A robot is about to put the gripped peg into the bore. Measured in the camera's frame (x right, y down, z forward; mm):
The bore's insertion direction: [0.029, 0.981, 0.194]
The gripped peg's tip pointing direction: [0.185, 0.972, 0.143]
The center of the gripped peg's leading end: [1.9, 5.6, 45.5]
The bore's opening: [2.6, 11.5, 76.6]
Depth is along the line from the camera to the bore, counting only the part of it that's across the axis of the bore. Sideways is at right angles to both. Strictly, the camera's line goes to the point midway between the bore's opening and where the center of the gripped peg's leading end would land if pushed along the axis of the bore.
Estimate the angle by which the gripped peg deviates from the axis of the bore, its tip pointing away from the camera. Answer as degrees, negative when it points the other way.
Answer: -3
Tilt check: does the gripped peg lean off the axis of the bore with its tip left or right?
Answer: right
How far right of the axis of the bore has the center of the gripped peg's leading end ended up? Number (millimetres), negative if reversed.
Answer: 0
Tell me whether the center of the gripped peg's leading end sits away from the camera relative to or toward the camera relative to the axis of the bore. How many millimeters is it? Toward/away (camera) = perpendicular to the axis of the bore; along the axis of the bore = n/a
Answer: toward, 29 mm
